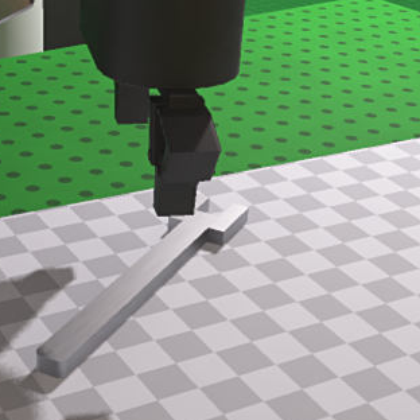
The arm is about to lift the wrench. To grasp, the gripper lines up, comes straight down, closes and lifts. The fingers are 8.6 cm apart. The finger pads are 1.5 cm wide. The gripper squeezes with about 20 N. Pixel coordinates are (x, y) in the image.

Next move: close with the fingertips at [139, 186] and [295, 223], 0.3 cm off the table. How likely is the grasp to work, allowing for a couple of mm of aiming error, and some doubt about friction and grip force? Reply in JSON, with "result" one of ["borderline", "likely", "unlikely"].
{"result": "likely"}
